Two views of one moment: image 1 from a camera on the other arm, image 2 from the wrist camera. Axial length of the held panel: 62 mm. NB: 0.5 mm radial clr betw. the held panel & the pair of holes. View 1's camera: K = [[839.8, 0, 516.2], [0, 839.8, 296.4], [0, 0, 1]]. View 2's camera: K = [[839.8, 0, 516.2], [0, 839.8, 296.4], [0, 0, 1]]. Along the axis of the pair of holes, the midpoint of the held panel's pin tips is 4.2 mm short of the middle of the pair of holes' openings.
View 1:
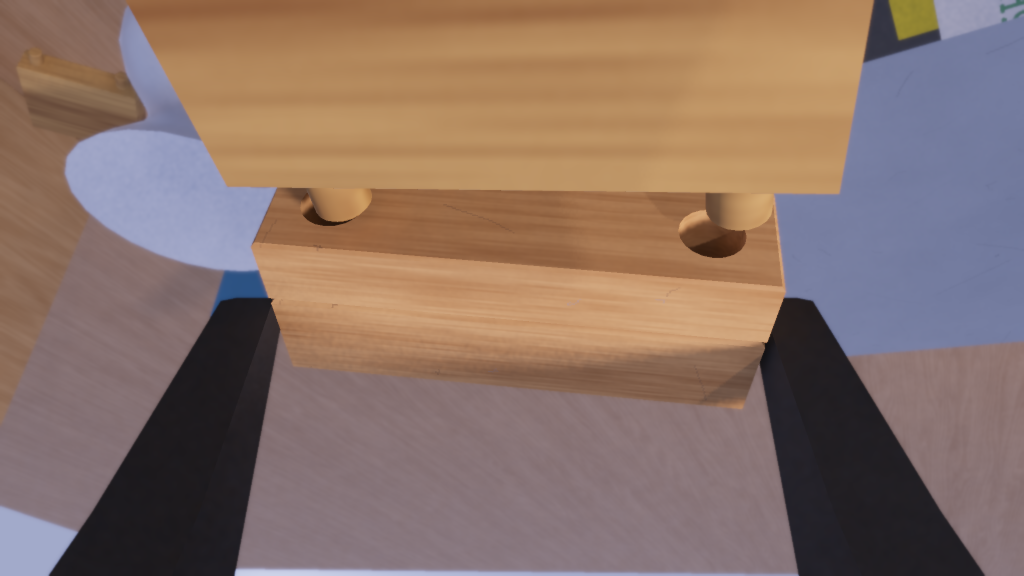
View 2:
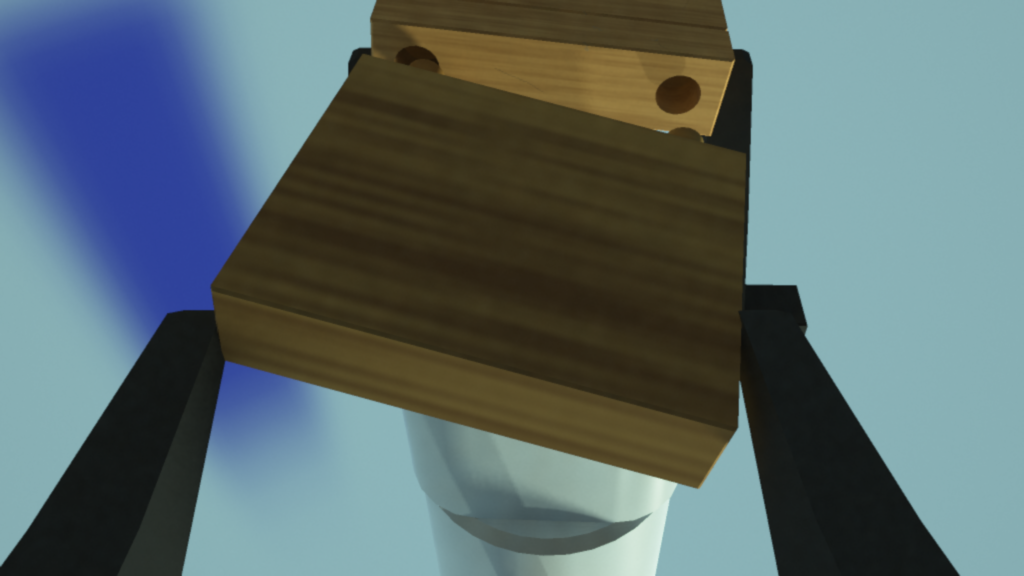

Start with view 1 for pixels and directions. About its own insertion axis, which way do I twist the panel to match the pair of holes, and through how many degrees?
Counterclockwise, through 4.0 degrees.

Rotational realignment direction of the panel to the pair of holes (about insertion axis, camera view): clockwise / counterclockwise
counterclockwise

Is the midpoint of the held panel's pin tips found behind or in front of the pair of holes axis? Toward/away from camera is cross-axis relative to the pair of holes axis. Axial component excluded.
In front

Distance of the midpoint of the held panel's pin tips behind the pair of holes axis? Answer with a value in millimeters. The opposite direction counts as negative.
-2.7
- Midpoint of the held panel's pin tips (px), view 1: (530,208)
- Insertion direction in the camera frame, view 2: [0.06, -0.72, 0.69]
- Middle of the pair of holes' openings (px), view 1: (519,218)
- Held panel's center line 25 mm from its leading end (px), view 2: (525,200)
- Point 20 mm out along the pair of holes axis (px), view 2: (544,152)
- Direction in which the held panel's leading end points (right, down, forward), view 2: [0.20, -0.70, 0.69]
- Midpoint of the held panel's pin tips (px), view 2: (554,108)
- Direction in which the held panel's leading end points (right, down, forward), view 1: [0.15, 0.65, 0.74]

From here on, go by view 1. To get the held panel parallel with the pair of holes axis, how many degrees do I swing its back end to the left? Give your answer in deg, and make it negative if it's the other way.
-8.6

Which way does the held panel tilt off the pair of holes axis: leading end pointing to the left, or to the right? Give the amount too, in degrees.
8.6° right
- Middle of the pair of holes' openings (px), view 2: (548,80)
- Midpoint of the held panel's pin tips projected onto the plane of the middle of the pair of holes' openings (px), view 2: (555,94)
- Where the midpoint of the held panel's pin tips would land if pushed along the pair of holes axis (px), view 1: (530,234)

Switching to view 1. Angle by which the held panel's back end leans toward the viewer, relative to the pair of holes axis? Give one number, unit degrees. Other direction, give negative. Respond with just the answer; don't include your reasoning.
-1.1

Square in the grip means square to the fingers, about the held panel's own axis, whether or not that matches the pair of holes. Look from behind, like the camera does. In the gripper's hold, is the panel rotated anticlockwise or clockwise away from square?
It's rotated clockwise by 7.7 degrees.
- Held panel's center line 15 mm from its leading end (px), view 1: (509,95)
